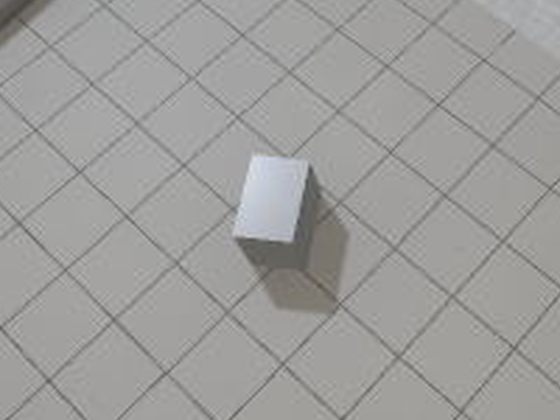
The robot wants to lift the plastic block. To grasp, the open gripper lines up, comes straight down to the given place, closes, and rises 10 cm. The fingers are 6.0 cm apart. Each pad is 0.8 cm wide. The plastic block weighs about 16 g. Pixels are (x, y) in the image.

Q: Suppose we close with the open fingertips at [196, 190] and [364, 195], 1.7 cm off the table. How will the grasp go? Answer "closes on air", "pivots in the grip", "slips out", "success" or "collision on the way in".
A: success
